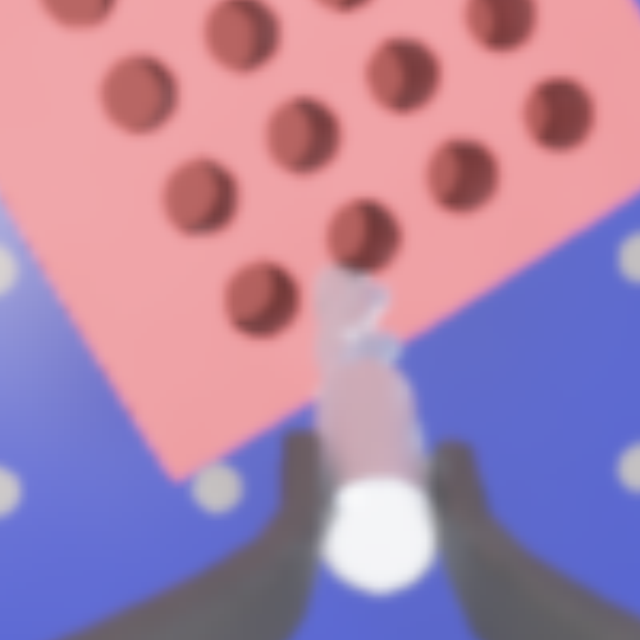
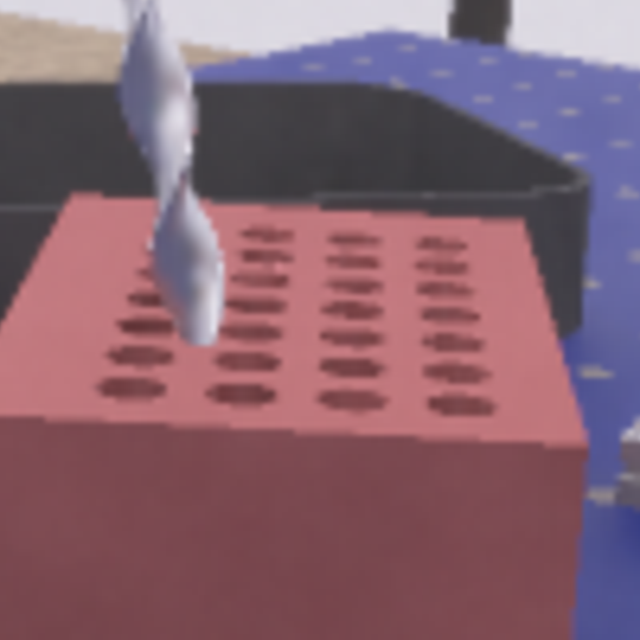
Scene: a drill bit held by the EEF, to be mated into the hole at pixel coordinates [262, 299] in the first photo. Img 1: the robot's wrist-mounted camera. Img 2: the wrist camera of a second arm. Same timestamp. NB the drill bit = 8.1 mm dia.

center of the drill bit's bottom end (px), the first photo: [350, 290]
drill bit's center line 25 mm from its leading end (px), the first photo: [357, 350]
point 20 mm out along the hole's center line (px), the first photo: [294, 318]
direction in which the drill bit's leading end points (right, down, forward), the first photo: [-0.01, -0.02, 1.00]
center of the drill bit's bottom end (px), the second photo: [199, 337]
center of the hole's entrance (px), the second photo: [130, 388]
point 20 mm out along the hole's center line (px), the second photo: [138, 220]
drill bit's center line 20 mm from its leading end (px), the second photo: [169, 168]
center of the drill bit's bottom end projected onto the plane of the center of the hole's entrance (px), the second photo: [195, 399]
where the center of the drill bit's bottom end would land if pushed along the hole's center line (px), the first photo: [337, 285]

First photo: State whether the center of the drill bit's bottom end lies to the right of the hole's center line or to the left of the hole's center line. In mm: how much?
8.1 mm right

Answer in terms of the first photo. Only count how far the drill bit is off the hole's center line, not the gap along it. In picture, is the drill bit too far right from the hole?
Yes

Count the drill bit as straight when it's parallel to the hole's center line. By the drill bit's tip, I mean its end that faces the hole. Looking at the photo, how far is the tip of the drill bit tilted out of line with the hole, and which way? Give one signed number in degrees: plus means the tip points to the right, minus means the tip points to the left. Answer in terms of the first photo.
10°

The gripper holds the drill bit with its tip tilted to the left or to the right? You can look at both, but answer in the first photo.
The tip is tilted to the right.

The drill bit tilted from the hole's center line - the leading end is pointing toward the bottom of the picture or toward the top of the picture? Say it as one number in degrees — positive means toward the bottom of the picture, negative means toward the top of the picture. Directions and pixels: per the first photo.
-8

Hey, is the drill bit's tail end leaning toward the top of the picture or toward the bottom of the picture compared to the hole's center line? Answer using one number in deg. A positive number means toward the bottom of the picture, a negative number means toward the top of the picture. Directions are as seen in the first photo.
8

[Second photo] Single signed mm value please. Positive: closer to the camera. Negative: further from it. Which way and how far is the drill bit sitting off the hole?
3.4

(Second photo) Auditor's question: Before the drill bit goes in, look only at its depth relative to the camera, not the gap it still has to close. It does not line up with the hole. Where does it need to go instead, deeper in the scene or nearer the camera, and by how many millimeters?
Deeper in the scene, 3.4 mm
